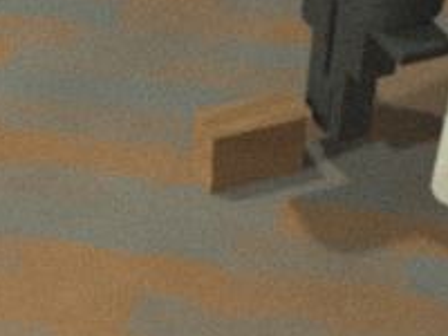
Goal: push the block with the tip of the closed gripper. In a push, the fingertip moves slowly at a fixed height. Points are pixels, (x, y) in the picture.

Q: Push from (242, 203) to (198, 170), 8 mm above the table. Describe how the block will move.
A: It slides, and turns clockwise by about 45° (seen from above).
